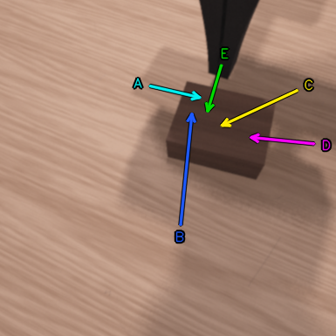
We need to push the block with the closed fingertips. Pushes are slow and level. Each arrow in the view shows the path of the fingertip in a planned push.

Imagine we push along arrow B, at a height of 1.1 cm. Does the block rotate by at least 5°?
Yes.

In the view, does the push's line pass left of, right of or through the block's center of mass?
Left of it

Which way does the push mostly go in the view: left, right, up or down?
up

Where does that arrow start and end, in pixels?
From (180, 224) to (191, 114)
